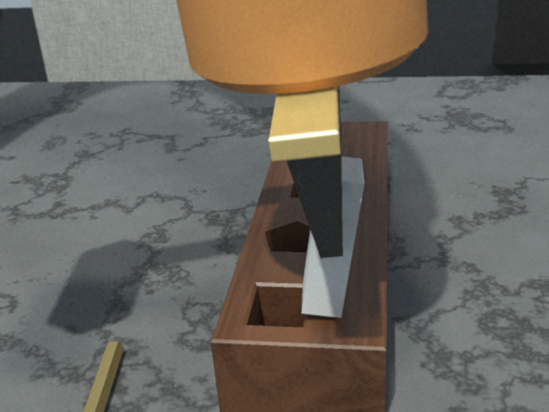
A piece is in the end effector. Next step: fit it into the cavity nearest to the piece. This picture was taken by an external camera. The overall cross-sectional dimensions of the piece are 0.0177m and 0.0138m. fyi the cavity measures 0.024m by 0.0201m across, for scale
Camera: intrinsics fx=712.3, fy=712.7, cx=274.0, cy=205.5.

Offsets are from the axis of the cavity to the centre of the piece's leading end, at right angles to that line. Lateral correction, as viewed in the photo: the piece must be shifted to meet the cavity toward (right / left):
Left
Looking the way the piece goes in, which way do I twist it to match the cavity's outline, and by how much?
Clockwise, 4.5°
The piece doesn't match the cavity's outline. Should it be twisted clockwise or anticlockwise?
clockwise
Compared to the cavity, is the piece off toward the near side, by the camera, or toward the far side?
Toward the near side, 3.5 mm.
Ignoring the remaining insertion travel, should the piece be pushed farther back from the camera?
Yes.
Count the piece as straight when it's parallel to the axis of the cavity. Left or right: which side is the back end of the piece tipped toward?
Right
